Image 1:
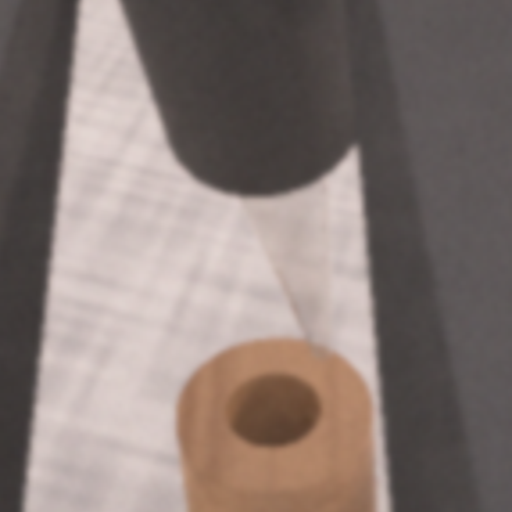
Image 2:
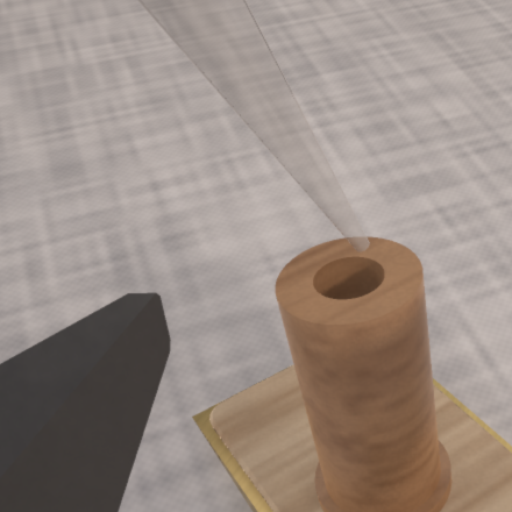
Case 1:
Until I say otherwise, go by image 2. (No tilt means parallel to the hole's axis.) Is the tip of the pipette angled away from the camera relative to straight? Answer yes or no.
yes

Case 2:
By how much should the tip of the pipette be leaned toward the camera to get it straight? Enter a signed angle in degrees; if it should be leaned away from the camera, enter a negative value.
7°

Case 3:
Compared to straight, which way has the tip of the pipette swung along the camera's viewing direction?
Away from the camera

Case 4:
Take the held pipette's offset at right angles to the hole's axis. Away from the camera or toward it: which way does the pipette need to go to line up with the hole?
away

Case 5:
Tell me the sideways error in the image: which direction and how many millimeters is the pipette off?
Right, 3 mm

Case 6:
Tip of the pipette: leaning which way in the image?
Right
